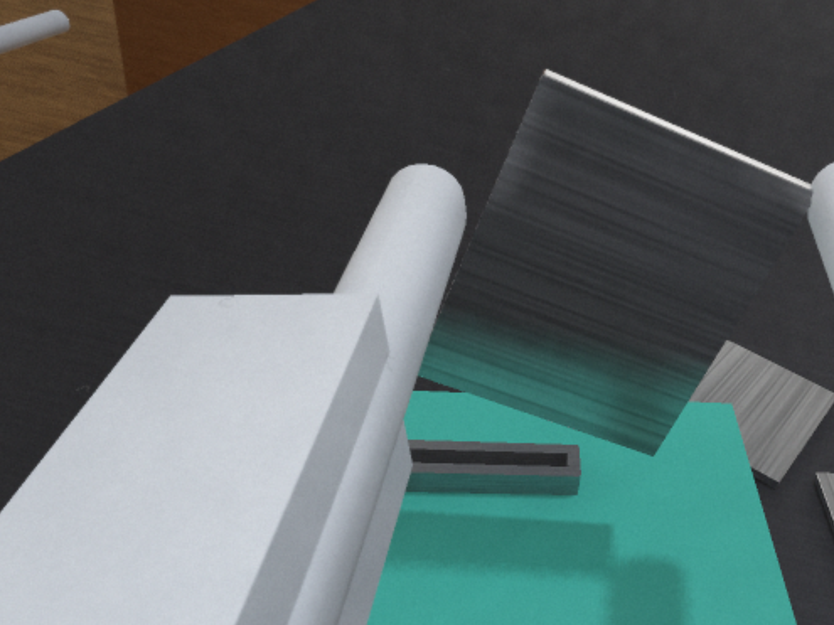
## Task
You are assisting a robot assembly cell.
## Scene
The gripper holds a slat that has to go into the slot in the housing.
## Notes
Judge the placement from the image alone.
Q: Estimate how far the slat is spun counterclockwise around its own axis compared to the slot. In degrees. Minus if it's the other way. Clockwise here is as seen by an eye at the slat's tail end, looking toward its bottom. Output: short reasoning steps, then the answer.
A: Across its bottom, its midline runs from (415, 370) to (652, 452)
Matched to the slot, that would run from (412, 379) to (651, 442)
So it's rolled about 6° clockwise
Answer: -6
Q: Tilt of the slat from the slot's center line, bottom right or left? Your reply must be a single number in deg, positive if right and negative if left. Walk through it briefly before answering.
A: Bottom at (537, 412)
50 mm back along its center line: (667, 167)
If it were straight, that would be at (572, 148)
The difference has a component of 98.1 px right
At about 6.97 px/mm, that's 98.1 / 6.97 = 14.1 mm
Its tail end leans asin(14.1 / 50) = 16° that way, so its bottom points left
Answer: -16
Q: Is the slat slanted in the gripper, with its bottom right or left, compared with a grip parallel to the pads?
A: Left
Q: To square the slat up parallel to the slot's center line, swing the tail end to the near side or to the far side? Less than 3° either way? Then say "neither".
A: neither
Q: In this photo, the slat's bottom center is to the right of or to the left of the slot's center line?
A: Right
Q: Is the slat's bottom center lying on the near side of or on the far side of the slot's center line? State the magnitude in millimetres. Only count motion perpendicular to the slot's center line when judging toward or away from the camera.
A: Near side, 6.0 mm
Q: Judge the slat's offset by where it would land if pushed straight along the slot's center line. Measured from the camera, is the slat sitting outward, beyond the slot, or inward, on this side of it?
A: Inward
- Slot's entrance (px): (448, 456)
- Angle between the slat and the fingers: 93°
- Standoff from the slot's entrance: 17.9 mm
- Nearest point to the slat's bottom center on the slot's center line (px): (453, 382)
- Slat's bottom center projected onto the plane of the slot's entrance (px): (528, 486)
